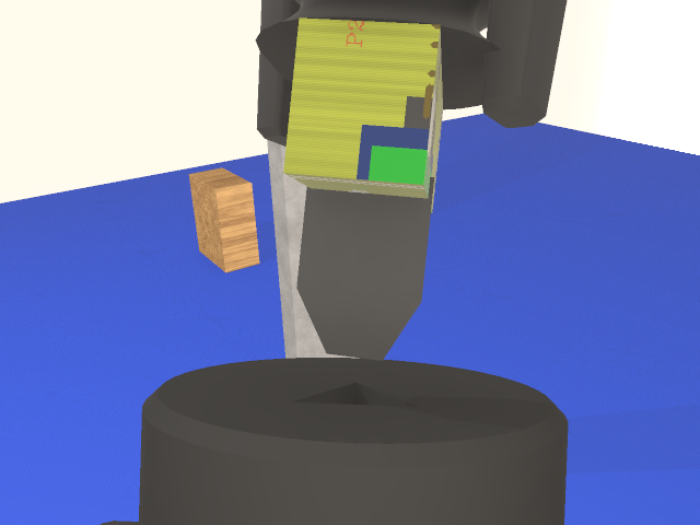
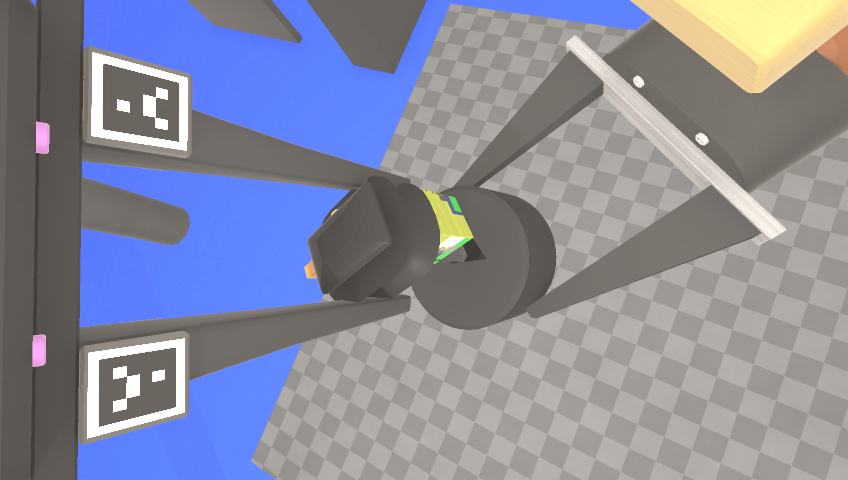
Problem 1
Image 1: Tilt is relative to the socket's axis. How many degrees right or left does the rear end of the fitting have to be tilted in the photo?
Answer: 4° left.
